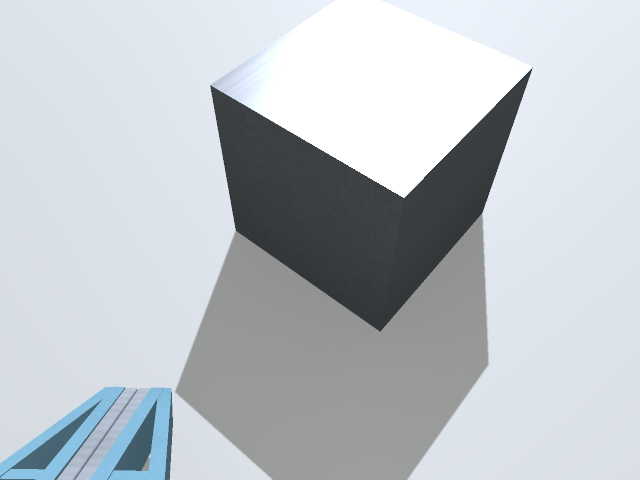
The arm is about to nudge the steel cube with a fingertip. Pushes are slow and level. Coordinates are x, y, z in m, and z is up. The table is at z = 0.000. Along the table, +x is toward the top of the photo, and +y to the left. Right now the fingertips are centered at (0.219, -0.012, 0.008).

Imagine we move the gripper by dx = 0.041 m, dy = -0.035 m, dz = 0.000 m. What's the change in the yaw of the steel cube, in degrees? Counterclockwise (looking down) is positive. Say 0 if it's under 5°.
0

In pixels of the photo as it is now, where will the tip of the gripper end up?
(319, 238)
